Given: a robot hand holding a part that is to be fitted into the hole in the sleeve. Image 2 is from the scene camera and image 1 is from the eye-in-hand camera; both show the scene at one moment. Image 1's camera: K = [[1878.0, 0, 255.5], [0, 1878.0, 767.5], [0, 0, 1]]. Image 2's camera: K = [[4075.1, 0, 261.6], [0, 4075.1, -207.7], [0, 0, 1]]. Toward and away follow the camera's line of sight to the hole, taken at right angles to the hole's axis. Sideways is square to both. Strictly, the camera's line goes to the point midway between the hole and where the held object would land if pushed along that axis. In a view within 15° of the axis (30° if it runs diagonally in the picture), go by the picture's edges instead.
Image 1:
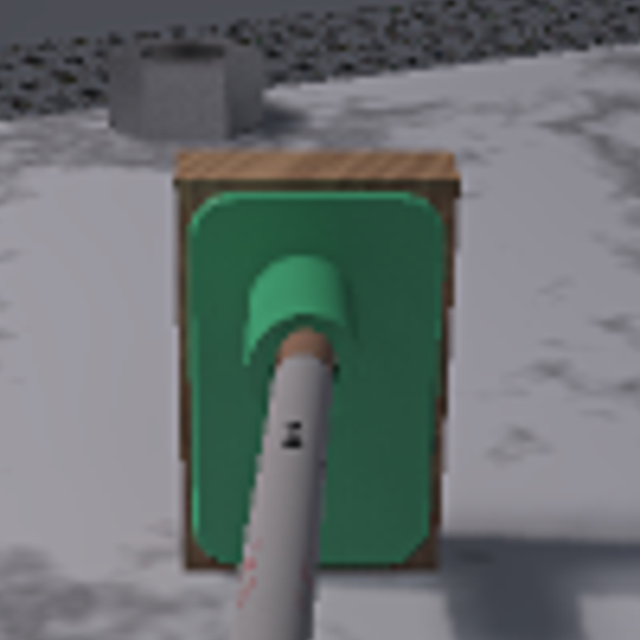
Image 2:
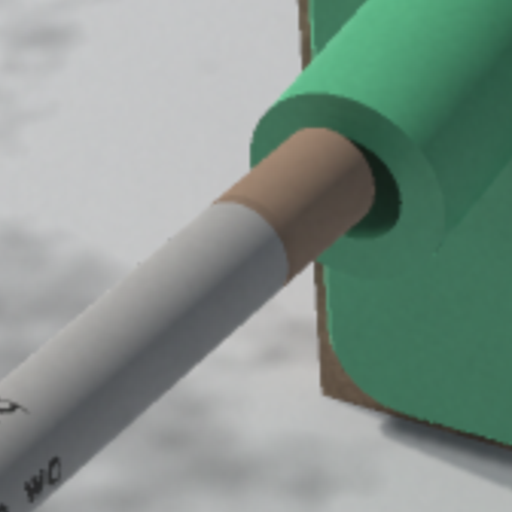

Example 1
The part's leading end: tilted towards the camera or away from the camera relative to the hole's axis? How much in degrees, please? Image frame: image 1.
away, 5°
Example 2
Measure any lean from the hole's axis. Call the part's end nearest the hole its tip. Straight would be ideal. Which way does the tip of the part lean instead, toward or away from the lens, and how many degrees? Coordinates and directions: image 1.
Away from the lens, 5°
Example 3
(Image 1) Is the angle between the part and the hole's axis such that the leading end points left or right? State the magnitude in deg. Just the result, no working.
right, 3°
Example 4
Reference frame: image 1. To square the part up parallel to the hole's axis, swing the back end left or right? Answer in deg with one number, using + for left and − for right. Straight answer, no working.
-3
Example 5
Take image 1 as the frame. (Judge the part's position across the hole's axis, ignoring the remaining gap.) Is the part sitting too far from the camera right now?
No
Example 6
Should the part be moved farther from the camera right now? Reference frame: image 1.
Yes
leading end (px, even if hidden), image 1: (306, 356)
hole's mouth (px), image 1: (305, 370)
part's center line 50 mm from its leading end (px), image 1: (290, 480)
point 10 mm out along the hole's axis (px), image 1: (307, 398)
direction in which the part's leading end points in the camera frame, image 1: [0.06, -0.47, 0.88]
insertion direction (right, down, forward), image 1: [0.00, -0.54, 0.84]
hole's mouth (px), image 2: (346, 187)
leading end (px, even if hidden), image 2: (335, 169)
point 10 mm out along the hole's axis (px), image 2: (281, 263)
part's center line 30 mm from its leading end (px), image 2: (101, 372)
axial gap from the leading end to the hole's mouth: 2 mm
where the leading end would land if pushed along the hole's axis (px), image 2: (345, 157)
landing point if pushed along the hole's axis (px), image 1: (306, 351)
